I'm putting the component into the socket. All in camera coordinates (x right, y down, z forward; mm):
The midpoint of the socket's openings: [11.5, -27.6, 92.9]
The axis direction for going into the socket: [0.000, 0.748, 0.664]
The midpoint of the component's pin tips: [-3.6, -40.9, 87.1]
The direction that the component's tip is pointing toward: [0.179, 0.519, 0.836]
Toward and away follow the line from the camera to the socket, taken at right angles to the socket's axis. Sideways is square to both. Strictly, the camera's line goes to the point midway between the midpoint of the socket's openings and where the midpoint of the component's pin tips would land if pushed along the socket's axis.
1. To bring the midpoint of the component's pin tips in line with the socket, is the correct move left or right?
right
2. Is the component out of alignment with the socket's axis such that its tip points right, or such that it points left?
right
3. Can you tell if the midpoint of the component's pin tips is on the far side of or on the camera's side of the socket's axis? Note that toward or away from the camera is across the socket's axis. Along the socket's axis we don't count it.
far side
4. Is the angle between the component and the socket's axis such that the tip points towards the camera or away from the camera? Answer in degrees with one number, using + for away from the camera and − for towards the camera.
17.0
